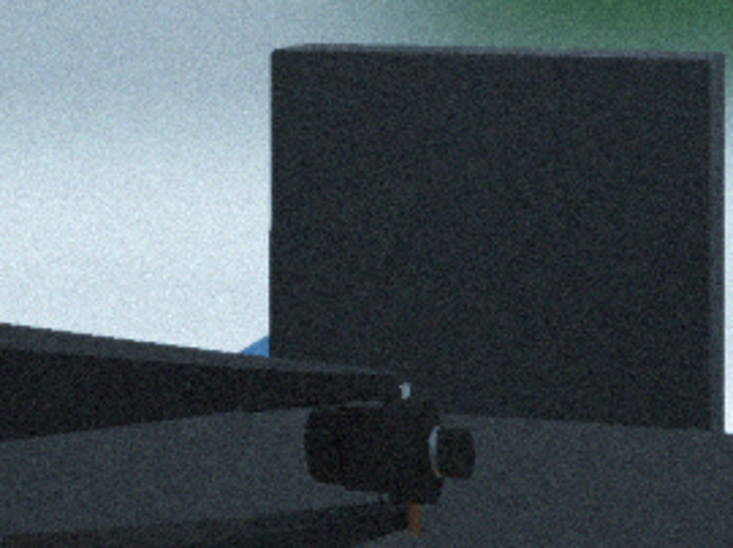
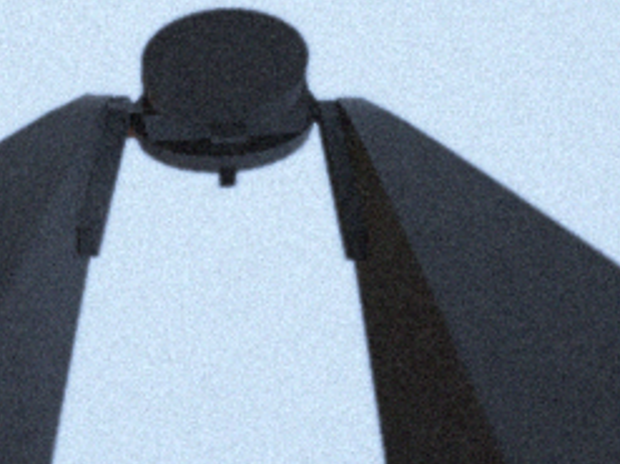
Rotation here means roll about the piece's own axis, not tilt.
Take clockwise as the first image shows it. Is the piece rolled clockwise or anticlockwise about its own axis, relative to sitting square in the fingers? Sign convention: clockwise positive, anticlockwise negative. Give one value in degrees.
4
